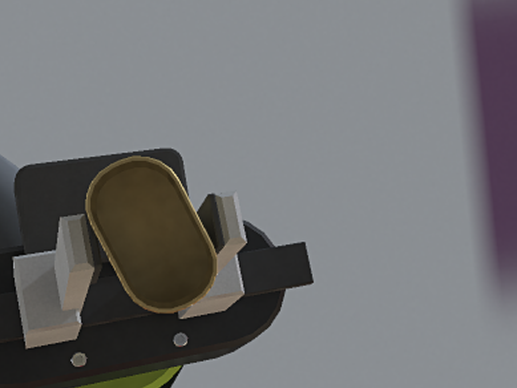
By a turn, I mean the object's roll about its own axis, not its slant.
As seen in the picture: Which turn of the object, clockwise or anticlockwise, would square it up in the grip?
clockwise
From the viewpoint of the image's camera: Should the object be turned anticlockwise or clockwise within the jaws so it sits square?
clockwise
